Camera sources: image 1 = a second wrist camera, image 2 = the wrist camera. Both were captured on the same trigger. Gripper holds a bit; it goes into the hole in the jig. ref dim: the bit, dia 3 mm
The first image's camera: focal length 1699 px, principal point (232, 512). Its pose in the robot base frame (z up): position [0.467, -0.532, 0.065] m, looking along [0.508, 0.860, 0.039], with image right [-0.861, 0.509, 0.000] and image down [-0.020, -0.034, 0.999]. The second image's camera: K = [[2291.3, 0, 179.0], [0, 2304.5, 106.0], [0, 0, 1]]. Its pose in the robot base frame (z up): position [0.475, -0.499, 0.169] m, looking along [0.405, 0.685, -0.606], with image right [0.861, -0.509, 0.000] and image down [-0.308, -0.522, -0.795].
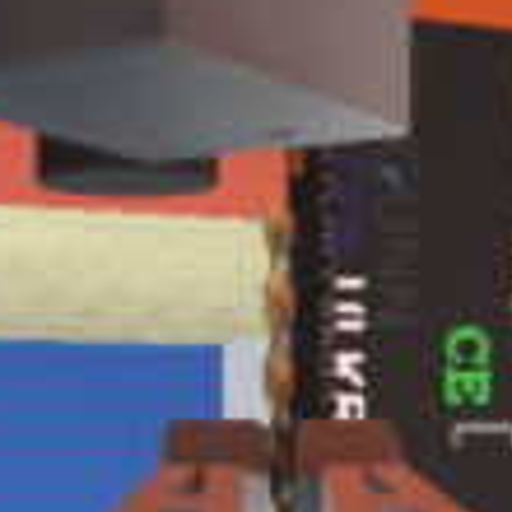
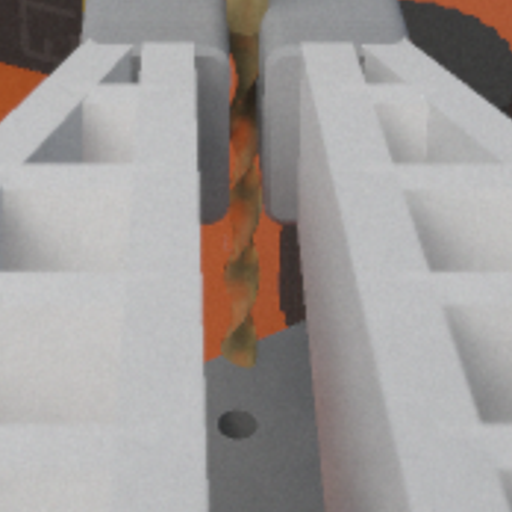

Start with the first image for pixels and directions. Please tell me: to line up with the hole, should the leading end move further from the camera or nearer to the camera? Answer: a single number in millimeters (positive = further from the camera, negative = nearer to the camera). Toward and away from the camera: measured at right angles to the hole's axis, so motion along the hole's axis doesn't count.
0.0
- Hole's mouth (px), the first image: (277, 133)
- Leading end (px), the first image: (277, 209)
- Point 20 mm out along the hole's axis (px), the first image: (277, 339)
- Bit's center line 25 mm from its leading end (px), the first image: (276, 465)
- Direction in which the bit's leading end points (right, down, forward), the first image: [0.00, -1.00, -0.04]
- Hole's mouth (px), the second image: (237, 424)
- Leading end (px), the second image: (238, 359)
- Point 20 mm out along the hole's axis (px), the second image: (241, 237)
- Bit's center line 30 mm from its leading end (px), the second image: (246, 54)
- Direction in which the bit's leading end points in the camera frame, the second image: [0.00, 0.80, 0.61]
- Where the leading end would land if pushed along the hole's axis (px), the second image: (237, 424)
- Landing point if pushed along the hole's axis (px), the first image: (277, 133)
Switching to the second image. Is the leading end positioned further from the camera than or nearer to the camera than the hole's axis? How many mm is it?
0.0 mm
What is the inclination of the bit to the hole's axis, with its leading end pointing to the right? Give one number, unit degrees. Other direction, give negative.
0
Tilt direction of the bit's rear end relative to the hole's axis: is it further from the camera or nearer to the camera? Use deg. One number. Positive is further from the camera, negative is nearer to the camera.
0
